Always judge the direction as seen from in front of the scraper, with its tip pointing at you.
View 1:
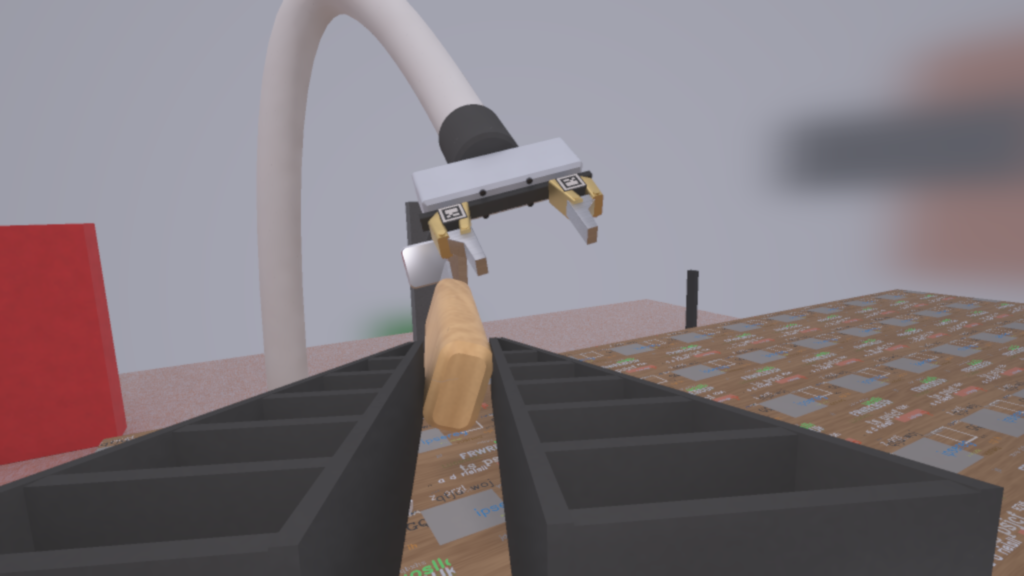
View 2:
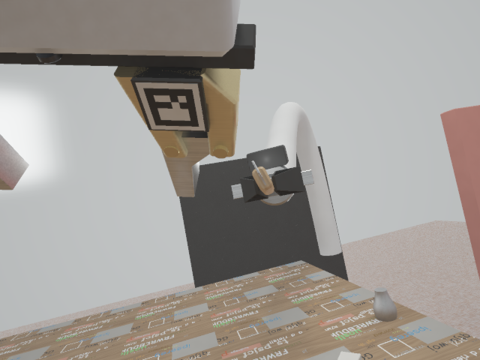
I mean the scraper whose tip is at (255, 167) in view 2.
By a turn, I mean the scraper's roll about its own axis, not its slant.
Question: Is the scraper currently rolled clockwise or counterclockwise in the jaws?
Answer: Counterclockwise
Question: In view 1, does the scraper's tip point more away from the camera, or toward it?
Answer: Away
